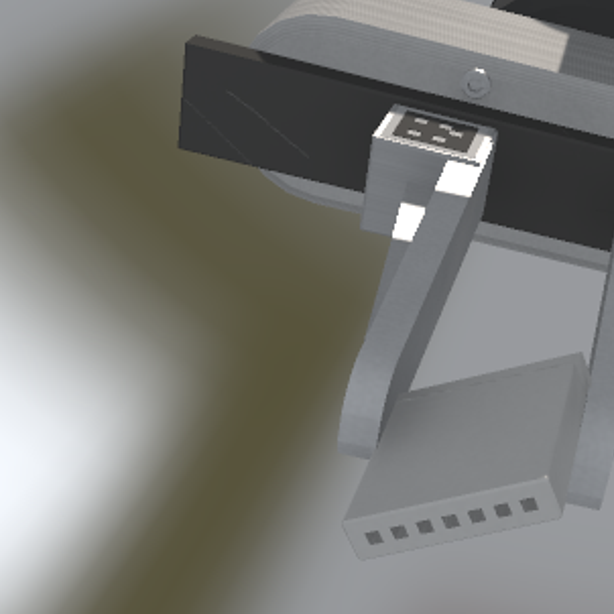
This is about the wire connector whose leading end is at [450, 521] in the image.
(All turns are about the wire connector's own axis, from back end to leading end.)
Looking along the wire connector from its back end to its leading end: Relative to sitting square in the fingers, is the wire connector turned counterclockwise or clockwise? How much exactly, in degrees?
clockwise, 30 degrees

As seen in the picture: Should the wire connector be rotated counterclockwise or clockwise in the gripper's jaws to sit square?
clockwise
